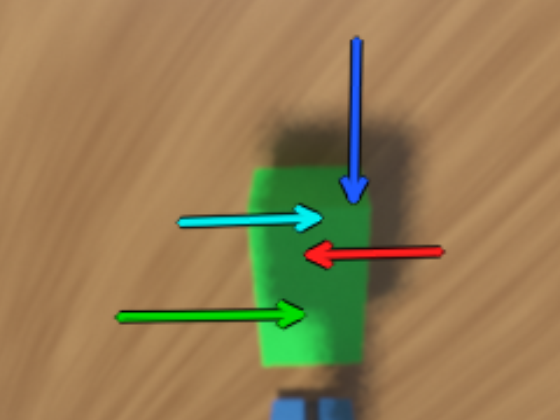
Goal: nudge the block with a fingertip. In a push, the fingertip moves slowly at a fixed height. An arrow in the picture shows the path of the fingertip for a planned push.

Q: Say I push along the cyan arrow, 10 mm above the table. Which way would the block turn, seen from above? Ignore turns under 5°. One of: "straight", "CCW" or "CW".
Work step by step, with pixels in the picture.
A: The push goes from (181, 222) to (317, 217).
In the picture, it goes mostly right.
The center of mass is at (309, 269).
The push's line passes above the center of mass.
Pushing right, above the center of mass, turns it clockwise.
Answer: CW
